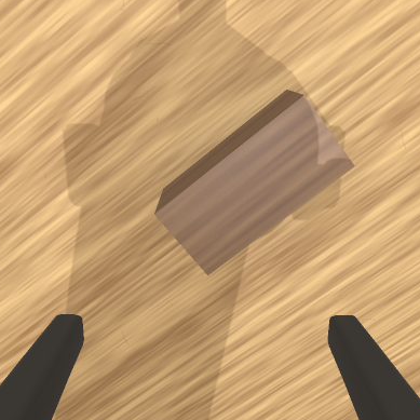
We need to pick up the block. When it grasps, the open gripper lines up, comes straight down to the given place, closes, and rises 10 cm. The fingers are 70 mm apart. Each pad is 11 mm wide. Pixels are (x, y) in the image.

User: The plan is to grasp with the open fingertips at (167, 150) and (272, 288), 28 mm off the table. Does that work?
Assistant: Yes
